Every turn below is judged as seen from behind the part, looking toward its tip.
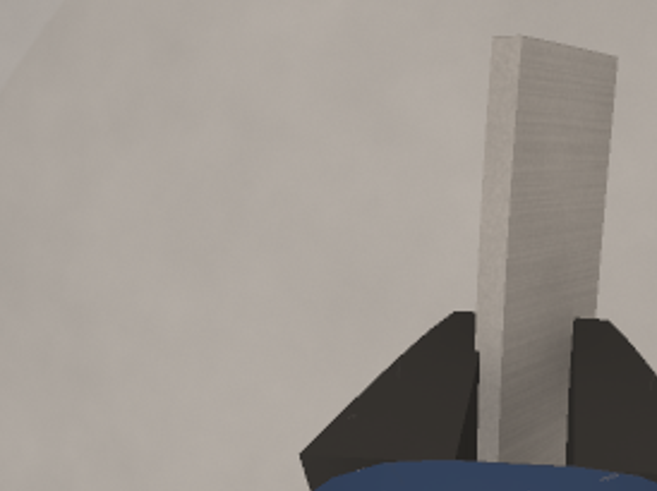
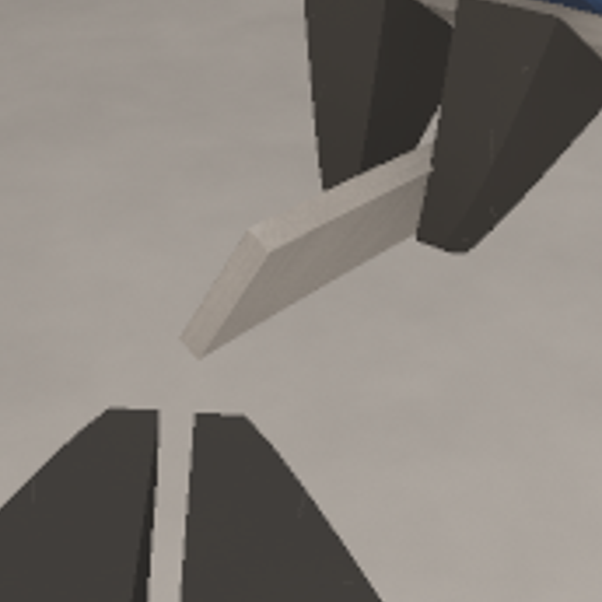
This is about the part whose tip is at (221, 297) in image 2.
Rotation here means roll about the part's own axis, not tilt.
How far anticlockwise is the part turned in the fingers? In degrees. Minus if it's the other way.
31

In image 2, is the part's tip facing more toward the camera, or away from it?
toward
